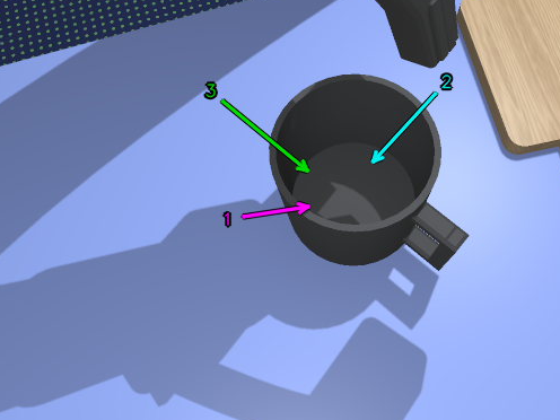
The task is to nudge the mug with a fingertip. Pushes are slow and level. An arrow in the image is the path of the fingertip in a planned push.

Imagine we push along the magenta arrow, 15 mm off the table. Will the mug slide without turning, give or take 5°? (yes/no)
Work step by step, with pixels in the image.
The push goes from [243, 216] to [307, 206].
In the image, it goes mostly right.
The center of mass is at [361, 187]. Projected to the push's height, it's at [360, 198].
The push's line passes through the center of mass.
Pushing right, through the center of mass, slides it with almost no turn.
Answer: yes
